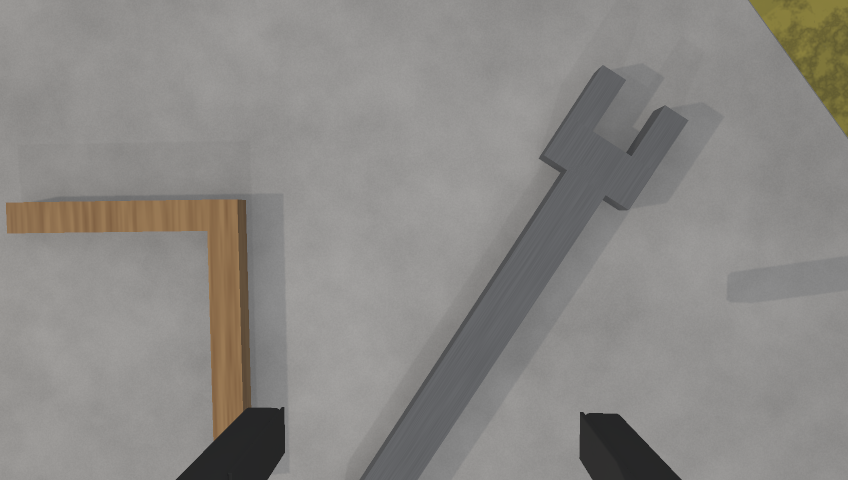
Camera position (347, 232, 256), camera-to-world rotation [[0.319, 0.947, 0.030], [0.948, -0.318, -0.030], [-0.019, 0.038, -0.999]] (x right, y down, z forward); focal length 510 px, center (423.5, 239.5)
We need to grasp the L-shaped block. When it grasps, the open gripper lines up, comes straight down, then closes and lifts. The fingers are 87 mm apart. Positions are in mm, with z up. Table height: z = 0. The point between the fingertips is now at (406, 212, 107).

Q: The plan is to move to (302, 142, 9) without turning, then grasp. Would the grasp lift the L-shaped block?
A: No
